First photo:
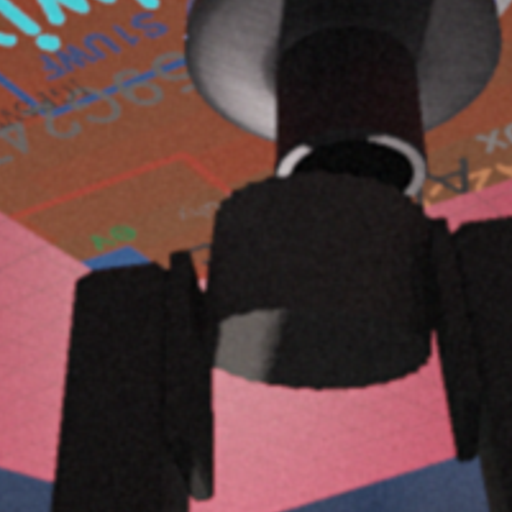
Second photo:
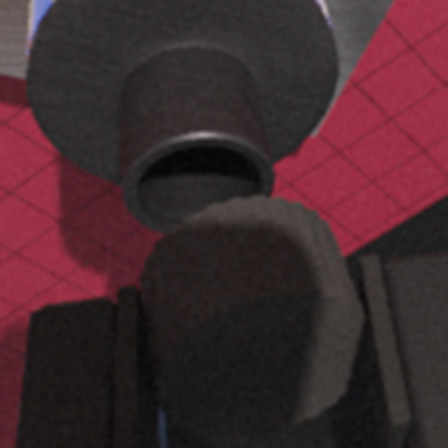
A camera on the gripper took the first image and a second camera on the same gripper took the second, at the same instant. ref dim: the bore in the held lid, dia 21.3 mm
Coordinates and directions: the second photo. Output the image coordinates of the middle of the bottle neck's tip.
(200, 189)

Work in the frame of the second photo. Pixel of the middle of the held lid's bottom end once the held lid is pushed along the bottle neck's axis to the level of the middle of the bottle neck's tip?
(231, 210)

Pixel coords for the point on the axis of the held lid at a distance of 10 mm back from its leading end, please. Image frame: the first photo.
(318, 303)

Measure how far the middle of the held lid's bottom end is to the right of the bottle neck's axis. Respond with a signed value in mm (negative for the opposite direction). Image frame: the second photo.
+3.9

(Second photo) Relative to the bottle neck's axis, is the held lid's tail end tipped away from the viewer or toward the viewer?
Toward

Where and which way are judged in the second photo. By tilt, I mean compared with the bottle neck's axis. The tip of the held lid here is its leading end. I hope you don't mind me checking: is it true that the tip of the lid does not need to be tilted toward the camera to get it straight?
No

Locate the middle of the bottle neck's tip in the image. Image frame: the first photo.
(352, 177)

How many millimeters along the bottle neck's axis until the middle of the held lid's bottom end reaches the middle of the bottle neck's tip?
10.4 mm

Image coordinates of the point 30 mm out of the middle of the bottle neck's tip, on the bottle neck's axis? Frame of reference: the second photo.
(224, 388)

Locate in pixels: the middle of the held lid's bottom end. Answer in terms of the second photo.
(240, 270)

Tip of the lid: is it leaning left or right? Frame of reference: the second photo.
Left.

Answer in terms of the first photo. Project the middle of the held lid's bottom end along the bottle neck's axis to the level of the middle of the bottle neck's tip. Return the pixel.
(321, 156)

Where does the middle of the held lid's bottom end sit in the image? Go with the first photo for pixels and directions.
(323, 225)

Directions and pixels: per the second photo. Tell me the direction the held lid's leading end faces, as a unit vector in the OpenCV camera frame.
[-0.28, -0.59, 0.76]

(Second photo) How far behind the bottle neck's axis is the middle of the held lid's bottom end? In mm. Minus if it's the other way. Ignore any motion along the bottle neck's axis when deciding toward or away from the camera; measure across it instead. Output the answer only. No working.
+5.3

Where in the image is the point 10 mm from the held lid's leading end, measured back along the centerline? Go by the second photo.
(257, 330)

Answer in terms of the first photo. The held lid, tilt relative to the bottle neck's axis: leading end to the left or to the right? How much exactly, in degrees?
5° right
